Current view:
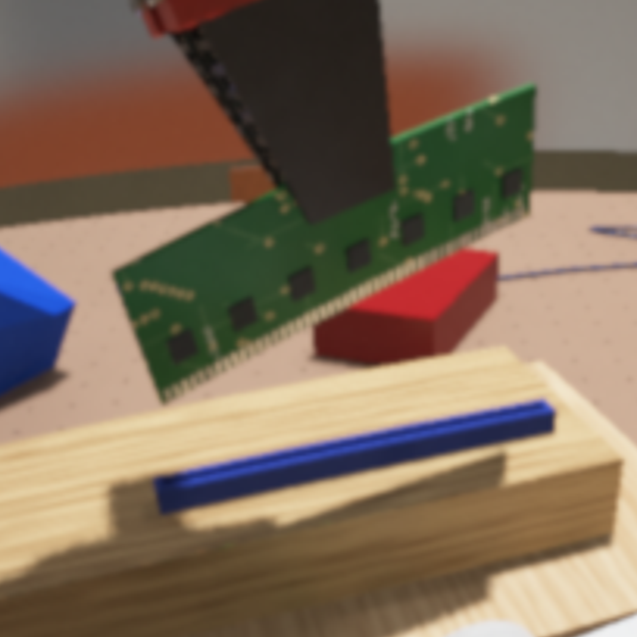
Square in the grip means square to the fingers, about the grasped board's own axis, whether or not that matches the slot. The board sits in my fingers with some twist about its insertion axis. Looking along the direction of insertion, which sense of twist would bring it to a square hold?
Clockwise
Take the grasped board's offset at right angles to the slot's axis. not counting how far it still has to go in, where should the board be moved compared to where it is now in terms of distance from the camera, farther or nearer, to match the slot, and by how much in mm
farther, 5.2 mm
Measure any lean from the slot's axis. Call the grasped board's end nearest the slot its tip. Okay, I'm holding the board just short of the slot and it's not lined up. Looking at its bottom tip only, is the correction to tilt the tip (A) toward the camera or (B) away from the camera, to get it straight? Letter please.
A
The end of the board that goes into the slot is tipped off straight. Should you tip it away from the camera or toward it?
toward
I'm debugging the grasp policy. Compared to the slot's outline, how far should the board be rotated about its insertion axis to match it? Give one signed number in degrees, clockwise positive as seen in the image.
14.7°
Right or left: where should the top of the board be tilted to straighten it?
right
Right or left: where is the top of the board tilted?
left
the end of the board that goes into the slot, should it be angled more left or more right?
left
